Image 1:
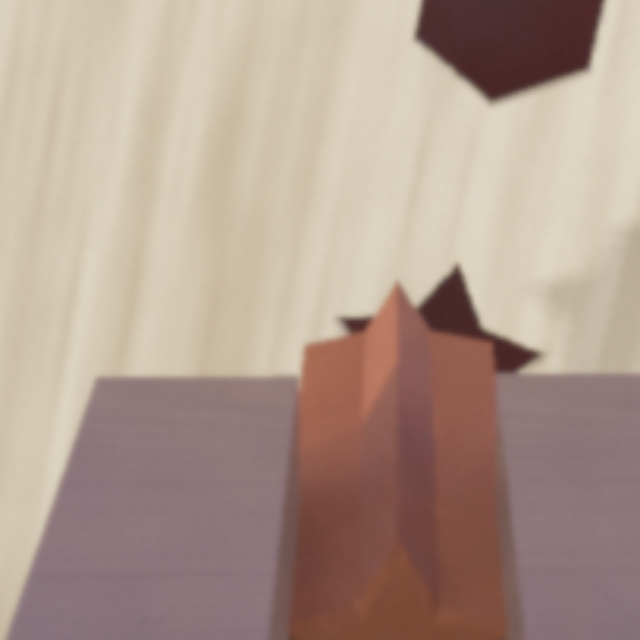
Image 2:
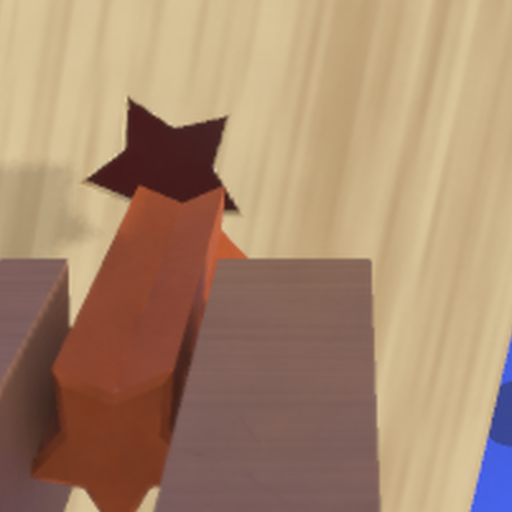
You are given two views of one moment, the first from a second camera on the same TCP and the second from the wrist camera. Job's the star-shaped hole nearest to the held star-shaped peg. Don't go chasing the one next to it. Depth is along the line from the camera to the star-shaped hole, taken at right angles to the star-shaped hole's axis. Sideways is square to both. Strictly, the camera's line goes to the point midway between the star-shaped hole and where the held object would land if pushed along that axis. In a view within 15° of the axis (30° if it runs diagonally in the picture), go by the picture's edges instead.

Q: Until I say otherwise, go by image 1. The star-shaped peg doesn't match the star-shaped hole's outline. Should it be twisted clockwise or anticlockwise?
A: clockwise
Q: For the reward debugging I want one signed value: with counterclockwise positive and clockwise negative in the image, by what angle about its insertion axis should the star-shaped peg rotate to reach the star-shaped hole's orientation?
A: -11°
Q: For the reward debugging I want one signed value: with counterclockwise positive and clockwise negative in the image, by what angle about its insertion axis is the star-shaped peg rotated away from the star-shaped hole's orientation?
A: 11°
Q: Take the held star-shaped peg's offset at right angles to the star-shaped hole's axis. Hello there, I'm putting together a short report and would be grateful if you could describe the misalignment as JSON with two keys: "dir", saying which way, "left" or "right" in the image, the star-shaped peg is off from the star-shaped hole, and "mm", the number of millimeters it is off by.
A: {"dir": "left", "mm": 2.8}
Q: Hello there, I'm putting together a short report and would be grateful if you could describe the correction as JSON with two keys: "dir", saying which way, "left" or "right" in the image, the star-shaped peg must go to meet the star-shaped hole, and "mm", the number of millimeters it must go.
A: {"dir": "right", "mm": 2.8}
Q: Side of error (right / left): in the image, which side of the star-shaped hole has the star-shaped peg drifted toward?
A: Left
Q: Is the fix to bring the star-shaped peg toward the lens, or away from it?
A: Away from the lens, 3.8 mm.
